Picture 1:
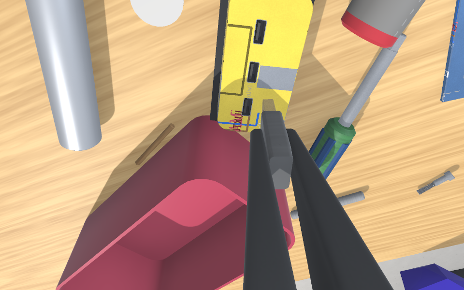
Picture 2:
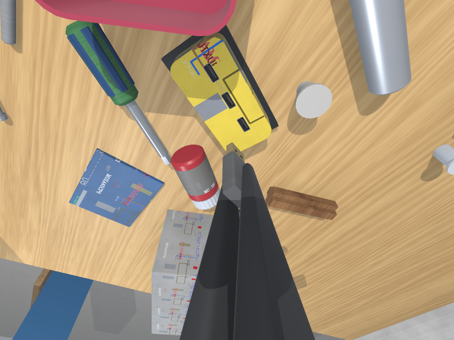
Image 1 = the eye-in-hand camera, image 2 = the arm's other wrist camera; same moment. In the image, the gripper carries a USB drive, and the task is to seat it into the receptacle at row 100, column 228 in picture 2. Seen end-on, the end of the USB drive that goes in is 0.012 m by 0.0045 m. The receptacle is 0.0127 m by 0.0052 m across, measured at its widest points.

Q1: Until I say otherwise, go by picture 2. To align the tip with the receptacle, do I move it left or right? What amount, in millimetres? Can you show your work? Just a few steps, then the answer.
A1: Tip at [235, 150], receptacle at [228, 100]
Gap along the axis ≈ 56.9 mm
Pushed straight in, it lands at [233, 109]
Its miss has a component of 4.3 px right
Scale that way ≈ 1.29 px/mm
Offset = 4.3 / 1.29 = 3.3 mm
Answer: 3.3 mm left
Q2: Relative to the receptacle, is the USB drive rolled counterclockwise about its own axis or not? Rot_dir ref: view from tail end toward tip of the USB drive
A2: yes
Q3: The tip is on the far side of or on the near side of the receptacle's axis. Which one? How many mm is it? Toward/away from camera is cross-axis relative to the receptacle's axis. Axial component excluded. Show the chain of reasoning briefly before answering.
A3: Picture 2: tip at [235, 150], receptacle at [228, 100]
Picture 1: tip at [267, 111], receptacle at [252, 72]
Let g be the gap along the axis, d the offset away from picture 2's camera, and s the offset to the right in picture 2
s ≈ 3.3 mm
In picture 2 it looks 28.8 mm out along the axis: 0.38 g + 0.92 d - 0.02 s = 28.8
In picture 1 it looks 17.2 mm out along the axis: 0.43 g - 0.62 d - 0.66 s = 17.2
Solving: g = 56.6 mm, d = 8.0 mm
Answer: 8.0 mm to the far side
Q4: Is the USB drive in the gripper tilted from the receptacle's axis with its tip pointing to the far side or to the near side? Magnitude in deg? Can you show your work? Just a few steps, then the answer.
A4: If it were straight, the USB drive would be seen about 34° from end-on
It's seen about 34° from end-on
Its tail end leans 34 - 34 = 0°
Answer: 0 degrees
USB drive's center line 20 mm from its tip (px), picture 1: [272, 138]
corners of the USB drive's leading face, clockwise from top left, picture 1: [262, 98], [273, 98], [271, 122], [261, 122]
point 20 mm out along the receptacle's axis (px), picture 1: [255, 88]
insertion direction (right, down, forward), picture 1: [-0.02, -0.61, 0.80]
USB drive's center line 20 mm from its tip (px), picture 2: [236, 171]
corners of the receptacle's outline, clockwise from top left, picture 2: [221, 95], [227, 91], [235, 105], [229, 108]
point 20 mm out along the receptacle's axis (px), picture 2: [228, 111]
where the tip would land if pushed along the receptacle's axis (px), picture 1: [256, 59]
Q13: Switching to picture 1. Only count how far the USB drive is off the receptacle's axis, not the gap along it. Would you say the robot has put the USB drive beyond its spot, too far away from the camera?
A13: No
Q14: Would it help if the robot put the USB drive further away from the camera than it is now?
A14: Yes
